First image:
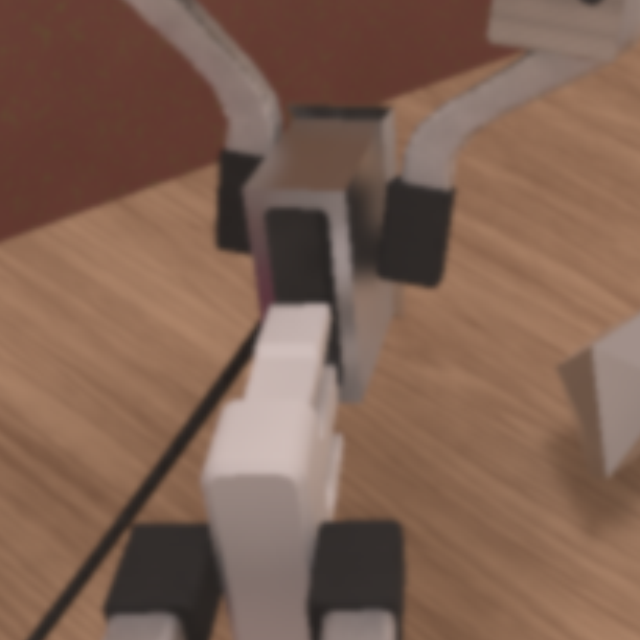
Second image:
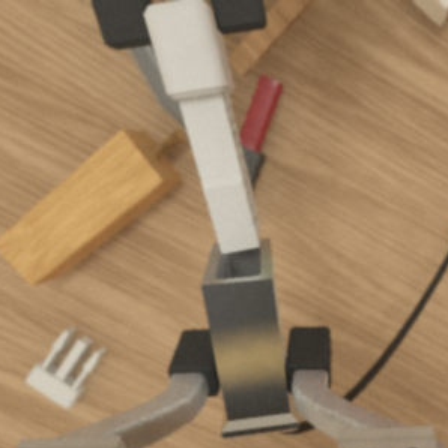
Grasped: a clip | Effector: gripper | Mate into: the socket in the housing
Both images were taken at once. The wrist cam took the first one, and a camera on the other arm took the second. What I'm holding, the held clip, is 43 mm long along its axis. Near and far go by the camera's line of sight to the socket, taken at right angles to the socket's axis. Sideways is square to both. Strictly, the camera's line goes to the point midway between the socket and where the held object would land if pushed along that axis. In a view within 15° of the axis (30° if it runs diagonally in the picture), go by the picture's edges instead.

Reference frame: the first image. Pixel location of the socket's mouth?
(305, 302)
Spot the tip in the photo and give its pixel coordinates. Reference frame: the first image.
(307, 380)
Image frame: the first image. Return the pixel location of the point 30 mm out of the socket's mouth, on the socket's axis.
(250, 413)
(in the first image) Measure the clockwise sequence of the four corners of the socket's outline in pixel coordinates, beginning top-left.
(262, 206), (328, 208), (345, 389), (285, 386)
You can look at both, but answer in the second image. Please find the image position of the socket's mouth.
(239, 258)
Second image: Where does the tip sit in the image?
(242, 237)
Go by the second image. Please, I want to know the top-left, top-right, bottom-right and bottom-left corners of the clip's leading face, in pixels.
(228, 230), (260, 224), (259, 246), (221, 253)
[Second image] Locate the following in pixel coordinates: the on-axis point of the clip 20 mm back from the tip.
(218, 144)
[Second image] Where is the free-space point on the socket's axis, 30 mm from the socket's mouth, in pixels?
(214, 100)
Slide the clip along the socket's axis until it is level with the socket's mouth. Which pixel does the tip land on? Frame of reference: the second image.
(243, 244)
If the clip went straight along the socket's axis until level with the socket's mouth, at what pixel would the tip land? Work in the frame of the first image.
(310, 374)
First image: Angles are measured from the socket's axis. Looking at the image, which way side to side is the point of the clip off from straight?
Left
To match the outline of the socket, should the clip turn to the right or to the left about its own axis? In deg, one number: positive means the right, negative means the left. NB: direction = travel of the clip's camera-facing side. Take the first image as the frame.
0
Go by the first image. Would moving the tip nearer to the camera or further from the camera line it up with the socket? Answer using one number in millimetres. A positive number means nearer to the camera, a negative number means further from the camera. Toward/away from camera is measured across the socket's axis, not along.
9.8
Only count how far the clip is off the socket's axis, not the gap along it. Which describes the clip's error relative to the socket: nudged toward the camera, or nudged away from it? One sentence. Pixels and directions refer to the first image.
It's nudged away from the camera.
